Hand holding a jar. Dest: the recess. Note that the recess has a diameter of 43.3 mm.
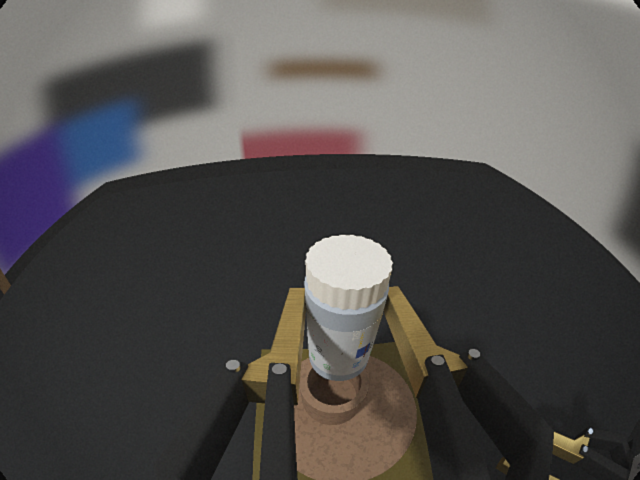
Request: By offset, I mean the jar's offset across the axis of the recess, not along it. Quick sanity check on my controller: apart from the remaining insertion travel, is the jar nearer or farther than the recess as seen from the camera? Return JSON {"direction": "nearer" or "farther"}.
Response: {"direction": "farther"}
